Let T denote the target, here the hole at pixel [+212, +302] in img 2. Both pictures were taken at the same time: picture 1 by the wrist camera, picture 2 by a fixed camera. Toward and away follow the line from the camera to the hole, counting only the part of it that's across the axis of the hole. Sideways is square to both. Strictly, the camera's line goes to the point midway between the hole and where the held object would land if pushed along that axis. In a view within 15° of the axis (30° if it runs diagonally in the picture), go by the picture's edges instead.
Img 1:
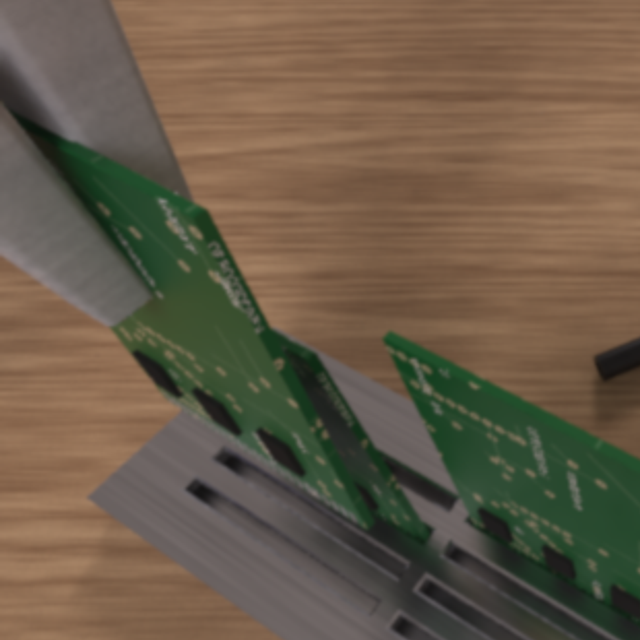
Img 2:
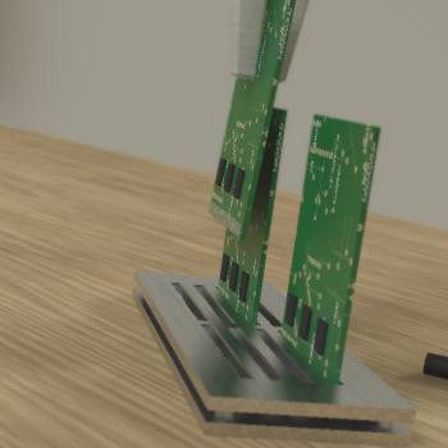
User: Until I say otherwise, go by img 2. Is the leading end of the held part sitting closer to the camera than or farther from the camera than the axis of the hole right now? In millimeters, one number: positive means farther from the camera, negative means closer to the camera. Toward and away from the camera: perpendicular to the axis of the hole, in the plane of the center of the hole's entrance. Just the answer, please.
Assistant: -3
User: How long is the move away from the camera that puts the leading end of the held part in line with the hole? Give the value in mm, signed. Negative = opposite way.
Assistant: 3
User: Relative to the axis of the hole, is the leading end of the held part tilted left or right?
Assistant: Left
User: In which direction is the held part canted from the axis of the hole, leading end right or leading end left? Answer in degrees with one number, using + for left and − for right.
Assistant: 4
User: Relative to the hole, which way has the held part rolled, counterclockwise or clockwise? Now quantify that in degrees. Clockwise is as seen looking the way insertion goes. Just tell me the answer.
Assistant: Clockwise, 1 degree
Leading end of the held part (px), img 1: x=265, y=458
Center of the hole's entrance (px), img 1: x=305, y=508
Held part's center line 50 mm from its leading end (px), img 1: x=122, y=249
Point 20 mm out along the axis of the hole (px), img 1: x=264, y=463
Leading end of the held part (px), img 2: x=225, y=225
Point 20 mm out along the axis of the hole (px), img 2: x=221, y=239
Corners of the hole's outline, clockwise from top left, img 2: x=194, y=284, x=202, y=285, x=234, y=323, x=224, y=322
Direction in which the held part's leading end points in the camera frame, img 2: [-0.20, 0.96, 0.21]
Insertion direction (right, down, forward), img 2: [-0.13, 0.97, 0.22]
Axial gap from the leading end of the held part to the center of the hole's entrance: 25 mm
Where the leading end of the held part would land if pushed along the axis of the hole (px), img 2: x=214, y=304
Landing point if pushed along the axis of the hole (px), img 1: x=316, y=515
